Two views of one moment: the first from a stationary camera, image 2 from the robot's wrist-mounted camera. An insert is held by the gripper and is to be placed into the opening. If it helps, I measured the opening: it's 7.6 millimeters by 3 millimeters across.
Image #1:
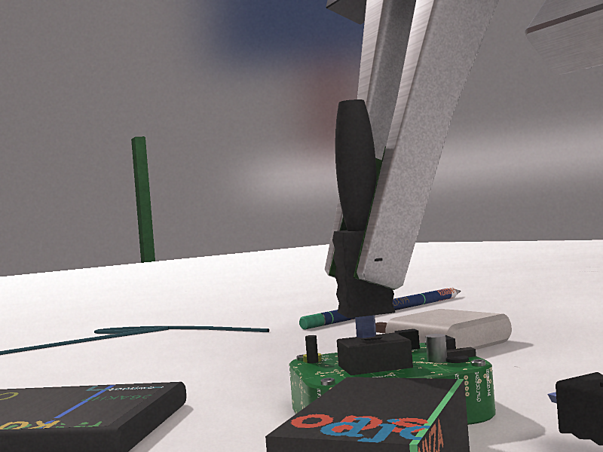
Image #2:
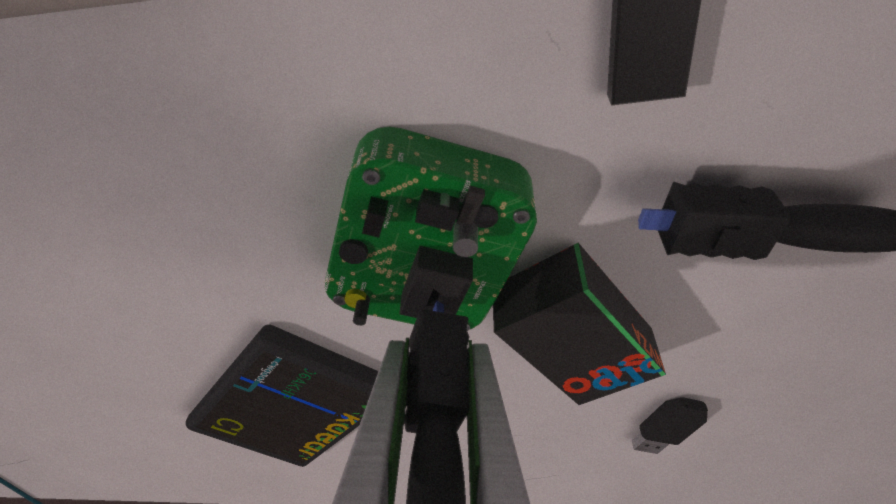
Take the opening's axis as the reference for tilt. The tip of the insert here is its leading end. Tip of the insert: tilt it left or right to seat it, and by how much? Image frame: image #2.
Right by 2°
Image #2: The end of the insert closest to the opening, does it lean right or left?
It leans left.
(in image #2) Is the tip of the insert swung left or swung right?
It's swung left.
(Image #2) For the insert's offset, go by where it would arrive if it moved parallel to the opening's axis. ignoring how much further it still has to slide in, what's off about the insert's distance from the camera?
it's too far
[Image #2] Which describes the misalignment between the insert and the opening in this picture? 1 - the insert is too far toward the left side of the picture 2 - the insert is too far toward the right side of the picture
2
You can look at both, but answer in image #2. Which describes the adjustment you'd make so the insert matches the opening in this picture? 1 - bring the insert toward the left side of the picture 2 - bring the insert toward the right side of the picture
1
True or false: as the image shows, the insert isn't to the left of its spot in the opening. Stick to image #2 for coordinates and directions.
True
